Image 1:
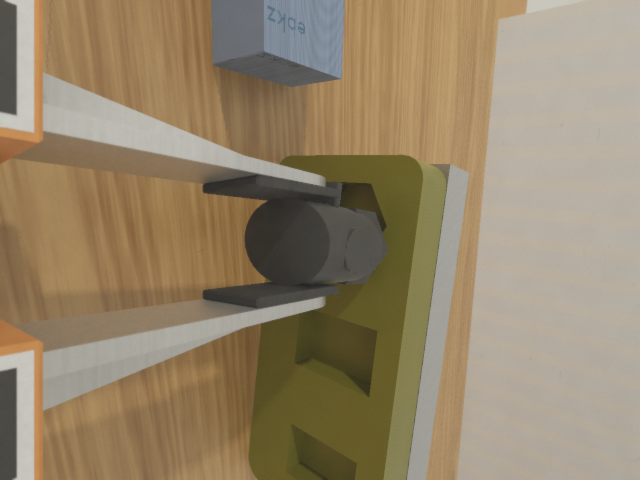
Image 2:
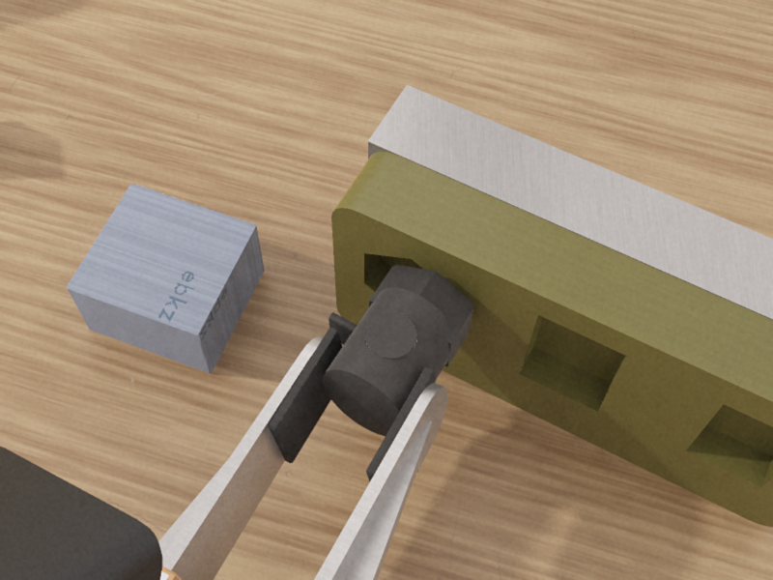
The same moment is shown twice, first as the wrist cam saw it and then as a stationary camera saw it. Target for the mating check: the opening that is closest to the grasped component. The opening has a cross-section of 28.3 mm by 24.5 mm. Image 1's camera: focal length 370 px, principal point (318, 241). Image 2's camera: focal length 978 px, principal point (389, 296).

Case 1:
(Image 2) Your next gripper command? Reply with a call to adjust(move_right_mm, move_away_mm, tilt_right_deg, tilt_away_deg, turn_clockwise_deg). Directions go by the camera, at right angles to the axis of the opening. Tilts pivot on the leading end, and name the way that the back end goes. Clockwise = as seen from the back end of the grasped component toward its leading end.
adjust(-5.7, 6.2, 2, -2, 0)

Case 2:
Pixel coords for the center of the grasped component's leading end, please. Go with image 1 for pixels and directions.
(355, 245)

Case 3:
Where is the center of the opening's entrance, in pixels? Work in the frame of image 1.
(347, 221)

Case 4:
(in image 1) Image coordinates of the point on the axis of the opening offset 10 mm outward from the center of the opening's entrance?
(328, 219)

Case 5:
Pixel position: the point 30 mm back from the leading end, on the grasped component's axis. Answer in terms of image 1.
(287, 240)

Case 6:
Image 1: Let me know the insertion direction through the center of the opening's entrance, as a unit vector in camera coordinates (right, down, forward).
[0.62, 0.00, 0.78]

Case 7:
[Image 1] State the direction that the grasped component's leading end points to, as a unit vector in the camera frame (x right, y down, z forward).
[0.63, 0.04, 0.77]

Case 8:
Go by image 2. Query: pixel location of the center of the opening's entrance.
(409, 289)

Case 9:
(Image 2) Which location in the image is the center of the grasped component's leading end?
(433, 295)

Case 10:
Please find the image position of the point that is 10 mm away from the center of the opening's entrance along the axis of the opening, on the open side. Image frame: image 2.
(389, 322)

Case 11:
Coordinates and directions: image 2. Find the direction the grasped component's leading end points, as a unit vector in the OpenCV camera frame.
[0.51, -0.76, 0.41]

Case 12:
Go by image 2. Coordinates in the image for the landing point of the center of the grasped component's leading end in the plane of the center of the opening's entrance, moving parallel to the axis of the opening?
(436, 291)

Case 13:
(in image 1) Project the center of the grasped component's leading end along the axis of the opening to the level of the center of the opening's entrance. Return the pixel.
(357, 245)

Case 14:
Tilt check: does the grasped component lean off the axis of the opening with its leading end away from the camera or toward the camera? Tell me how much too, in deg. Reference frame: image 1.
Toward, 1 deg

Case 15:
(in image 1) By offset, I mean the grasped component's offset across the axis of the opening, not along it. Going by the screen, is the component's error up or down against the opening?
The error is down on the screen.

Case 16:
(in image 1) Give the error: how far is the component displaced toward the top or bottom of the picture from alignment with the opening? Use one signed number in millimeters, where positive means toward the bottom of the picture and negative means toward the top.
+7.4 mm
